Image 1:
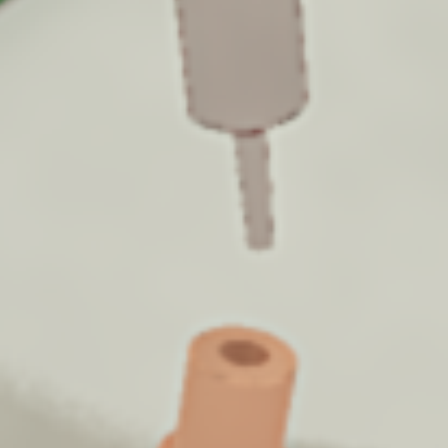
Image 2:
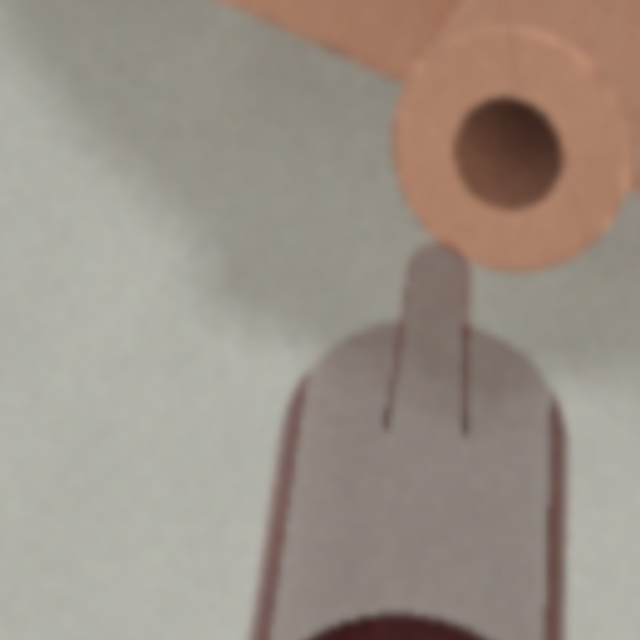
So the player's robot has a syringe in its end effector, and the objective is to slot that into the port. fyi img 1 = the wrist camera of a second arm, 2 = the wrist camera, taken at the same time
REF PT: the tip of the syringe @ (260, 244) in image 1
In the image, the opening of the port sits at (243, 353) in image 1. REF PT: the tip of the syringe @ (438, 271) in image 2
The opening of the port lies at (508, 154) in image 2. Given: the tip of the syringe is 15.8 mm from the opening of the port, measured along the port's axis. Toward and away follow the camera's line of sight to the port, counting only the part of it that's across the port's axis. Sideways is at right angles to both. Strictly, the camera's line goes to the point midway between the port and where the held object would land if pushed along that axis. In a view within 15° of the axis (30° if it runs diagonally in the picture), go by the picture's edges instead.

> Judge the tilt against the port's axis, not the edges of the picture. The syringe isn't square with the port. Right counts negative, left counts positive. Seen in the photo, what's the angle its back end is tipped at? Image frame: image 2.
-12°
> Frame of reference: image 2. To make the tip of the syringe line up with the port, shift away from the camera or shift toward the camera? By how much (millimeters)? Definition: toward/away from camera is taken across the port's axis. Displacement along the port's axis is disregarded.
Away, 0.1 mm
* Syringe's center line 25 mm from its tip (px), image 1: (243, 55)
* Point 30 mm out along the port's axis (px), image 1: (279, 139)
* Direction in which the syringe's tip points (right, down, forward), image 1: [0.13, 0.82, 0.56]
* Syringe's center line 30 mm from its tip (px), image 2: (412, 582)
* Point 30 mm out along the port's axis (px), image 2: (362, 392)
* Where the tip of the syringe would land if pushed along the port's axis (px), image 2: (510, 154)
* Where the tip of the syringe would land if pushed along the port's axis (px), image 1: (242, 353)
